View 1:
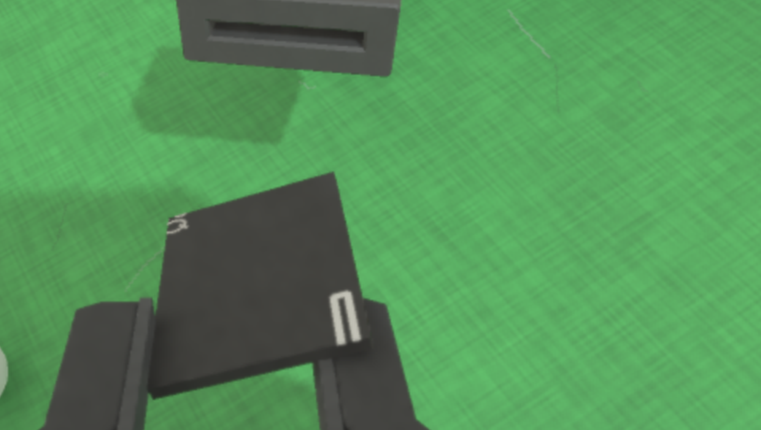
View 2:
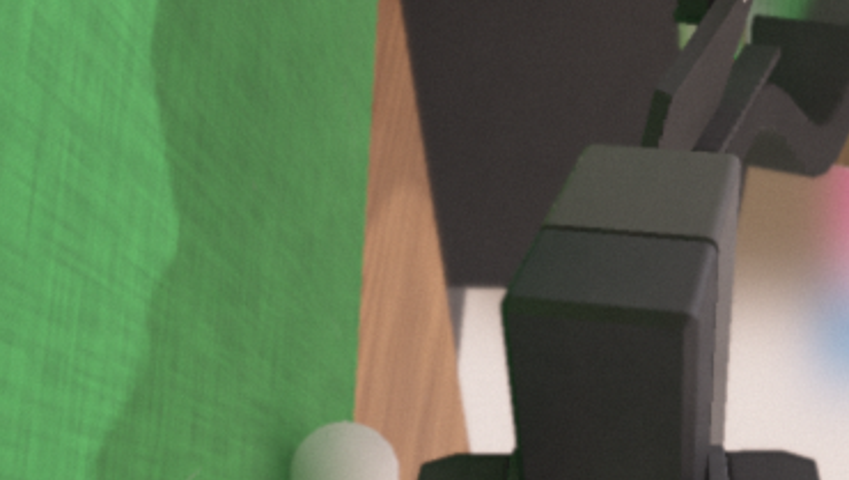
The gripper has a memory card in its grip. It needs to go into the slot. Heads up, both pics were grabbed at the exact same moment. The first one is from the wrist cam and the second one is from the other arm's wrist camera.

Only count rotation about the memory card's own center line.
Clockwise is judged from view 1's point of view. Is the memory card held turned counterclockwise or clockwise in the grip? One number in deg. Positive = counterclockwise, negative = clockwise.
17
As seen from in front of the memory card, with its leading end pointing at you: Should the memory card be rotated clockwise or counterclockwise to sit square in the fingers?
counterclockwise
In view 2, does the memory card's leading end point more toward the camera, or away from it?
toward
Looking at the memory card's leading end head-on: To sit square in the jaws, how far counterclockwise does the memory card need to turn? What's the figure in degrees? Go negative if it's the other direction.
17
